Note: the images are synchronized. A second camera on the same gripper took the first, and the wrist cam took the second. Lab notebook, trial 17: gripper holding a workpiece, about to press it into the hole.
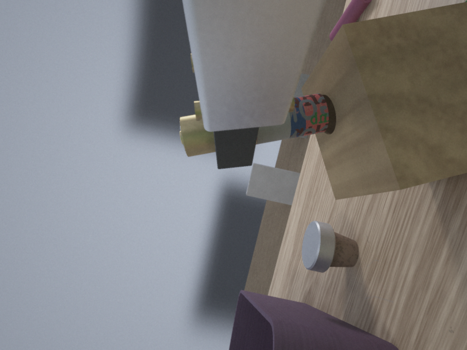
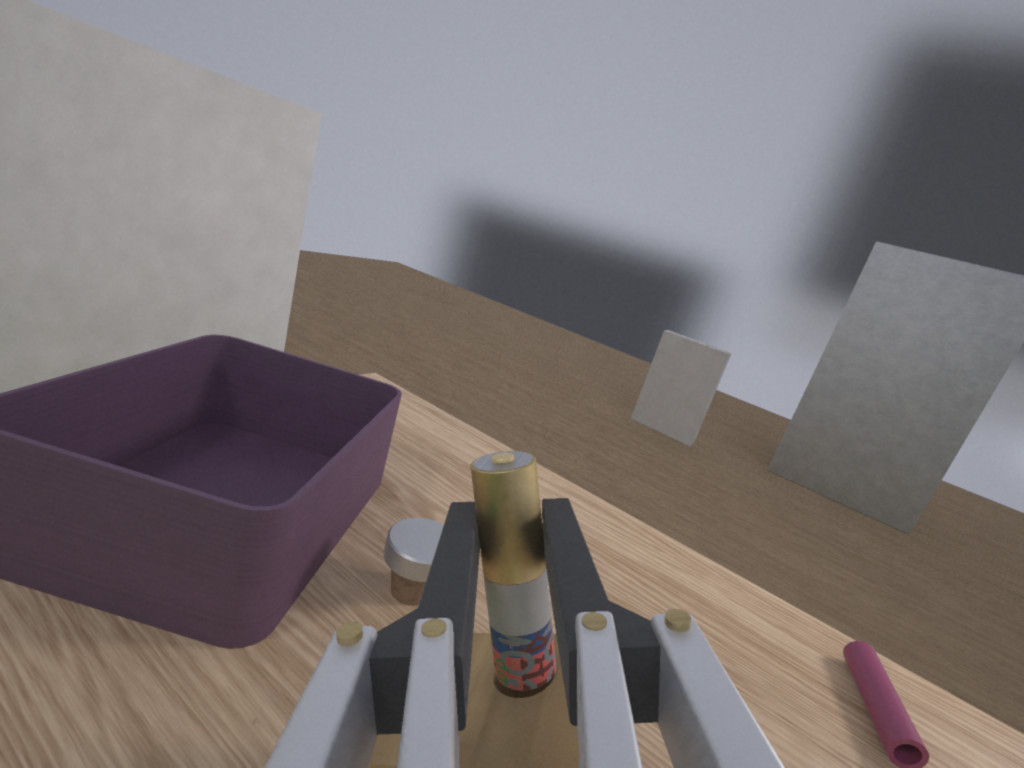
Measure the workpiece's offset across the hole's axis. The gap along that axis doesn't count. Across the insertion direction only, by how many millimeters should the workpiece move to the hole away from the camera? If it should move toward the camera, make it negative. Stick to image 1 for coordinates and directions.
+0.6 mm
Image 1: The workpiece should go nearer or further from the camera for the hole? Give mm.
Further, 0.6 mm.
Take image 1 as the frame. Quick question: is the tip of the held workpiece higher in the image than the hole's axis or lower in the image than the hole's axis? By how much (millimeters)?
1.4 mm higher
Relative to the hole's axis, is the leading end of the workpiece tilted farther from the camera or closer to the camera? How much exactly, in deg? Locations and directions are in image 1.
3° closer
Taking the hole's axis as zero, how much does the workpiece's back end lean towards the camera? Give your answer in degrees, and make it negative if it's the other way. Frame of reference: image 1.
-3
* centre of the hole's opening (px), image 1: (325, 114)
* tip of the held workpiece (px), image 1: (320, 113)
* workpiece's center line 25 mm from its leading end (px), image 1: (269, 122)
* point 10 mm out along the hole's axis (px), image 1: (305, 119)
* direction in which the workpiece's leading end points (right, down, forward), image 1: [0.98, -0.18, 0.05]
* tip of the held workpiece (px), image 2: (525, 668)
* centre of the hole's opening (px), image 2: (524, 673)
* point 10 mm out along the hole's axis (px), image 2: (518, 644)
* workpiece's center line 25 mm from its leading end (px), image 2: (517, 592)
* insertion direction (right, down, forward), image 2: [0.16, 0.97, 0.20]
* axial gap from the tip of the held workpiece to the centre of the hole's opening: 2.5 mm
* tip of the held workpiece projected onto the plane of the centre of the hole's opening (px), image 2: (526, 675)
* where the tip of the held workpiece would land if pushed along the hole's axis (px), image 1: (325, 111)
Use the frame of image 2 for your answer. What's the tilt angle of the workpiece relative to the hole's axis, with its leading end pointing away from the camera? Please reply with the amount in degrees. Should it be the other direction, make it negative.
-1
